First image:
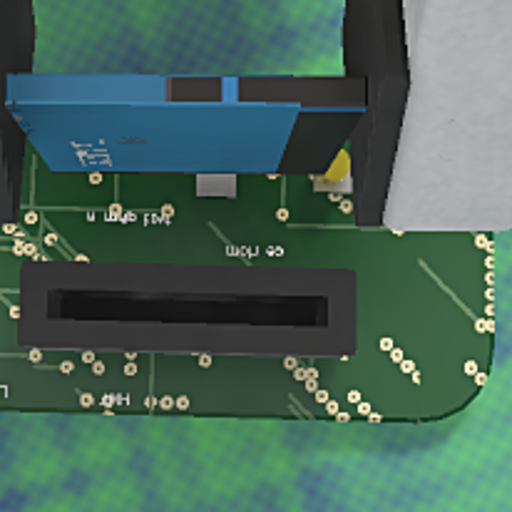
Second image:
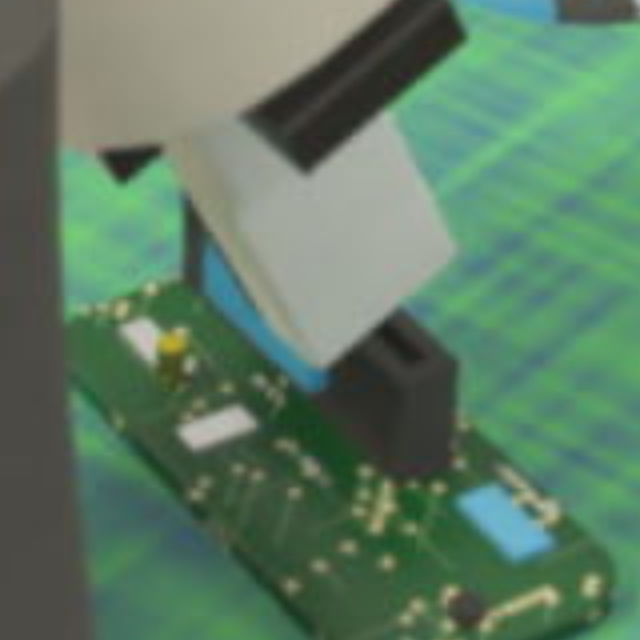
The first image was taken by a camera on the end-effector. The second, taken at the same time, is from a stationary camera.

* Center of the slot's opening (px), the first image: [187, 307]
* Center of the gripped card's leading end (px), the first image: [189, 162]
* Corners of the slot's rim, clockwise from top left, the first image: [47, 288], [328, 296], [328, 327], [46, 319]
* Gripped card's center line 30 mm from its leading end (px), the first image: [186, 95]
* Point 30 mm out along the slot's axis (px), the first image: [184, 285]
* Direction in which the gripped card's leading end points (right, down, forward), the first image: [-0.01, 0.15, 0.99]
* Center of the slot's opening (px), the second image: [353, 300]
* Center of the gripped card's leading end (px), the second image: [252, 338]
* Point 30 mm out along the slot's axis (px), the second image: [363, 63]
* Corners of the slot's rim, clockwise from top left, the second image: [280, 245], [301, 238], [429, 358], [407, 366]
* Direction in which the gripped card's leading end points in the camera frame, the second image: [-0.04, 0.79, 0.61]
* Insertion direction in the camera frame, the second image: [-0.04, 0.79, 0.61]
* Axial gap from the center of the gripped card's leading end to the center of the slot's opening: 0.1 mm
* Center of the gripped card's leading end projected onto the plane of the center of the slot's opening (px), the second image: [252, 340]
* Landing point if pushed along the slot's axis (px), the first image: [189, 162]
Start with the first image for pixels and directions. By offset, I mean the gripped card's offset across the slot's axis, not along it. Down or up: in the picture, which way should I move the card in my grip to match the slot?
down
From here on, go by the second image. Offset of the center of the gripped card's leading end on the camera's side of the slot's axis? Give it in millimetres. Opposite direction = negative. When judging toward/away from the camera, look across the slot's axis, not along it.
+7.3
